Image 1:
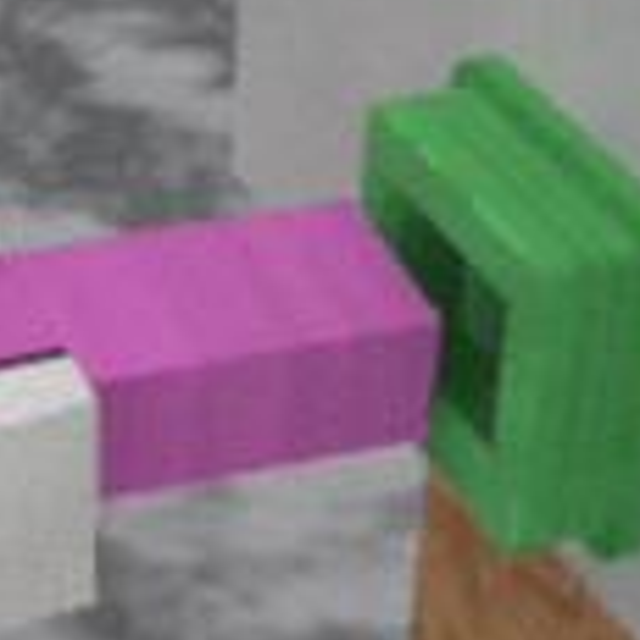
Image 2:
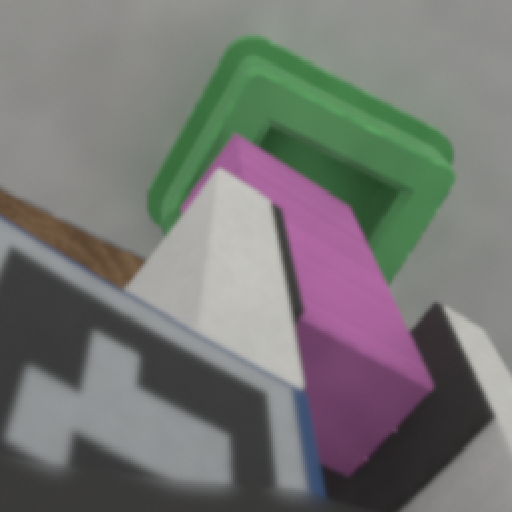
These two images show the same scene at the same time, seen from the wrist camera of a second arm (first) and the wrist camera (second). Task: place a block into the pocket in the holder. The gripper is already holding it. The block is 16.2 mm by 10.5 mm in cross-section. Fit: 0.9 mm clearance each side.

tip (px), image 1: (389, 317)
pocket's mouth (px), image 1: (436, 325)
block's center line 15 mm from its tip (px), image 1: (198, 350)
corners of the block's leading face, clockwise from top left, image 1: (353, 196), (444, 320), (425, 439), (338, 314)
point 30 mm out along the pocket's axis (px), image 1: (38, 395)
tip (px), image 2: (266, 205)
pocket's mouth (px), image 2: (311, 206)
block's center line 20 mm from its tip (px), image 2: (286, 289)
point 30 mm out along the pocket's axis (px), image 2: (361, 342)
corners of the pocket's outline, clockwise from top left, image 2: (270, 128), (402, 194), (348, 278), (218, 217)
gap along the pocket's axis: 1 mm
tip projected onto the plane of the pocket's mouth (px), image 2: (265, 201)
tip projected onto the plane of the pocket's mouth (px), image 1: (404, 314)
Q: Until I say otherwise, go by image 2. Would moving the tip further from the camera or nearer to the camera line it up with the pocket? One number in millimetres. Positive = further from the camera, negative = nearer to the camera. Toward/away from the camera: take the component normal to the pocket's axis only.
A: 2
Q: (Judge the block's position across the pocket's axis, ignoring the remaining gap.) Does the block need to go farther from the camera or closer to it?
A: Farther from the camera, by 2 mm.
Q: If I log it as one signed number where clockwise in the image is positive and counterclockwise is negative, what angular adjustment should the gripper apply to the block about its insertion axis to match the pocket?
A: -6°
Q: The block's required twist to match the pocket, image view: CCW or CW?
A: CCW
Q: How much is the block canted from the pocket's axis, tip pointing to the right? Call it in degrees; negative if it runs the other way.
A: 0
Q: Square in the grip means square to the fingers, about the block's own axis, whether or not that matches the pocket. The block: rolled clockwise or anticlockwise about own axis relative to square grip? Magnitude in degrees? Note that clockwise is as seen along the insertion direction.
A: 0 degrees
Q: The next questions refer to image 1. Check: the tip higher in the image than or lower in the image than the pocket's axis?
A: higher
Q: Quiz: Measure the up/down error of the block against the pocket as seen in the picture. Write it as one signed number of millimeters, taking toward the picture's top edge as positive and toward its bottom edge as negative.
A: +1 mm
